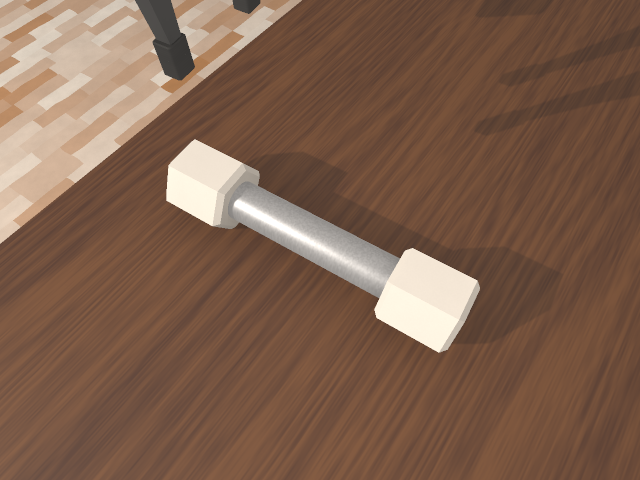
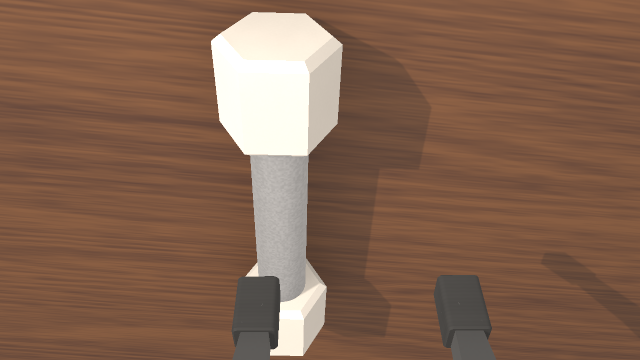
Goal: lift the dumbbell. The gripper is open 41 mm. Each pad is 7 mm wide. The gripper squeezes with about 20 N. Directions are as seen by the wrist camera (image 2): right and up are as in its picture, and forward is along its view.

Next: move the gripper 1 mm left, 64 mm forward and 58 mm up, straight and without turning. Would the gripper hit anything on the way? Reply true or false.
true

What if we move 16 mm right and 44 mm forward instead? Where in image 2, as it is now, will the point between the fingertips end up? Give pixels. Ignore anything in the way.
(396, 261)

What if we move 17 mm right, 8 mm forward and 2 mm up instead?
(417, 273)

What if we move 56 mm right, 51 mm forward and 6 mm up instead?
(504, 241)

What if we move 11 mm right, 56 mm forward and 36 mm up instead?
(378, 156)

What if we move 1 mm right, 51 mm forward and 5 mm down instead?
(350, 271)

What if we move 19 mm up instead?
(357, 214)

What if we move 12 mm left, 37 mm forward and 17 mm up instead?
(313, 213)
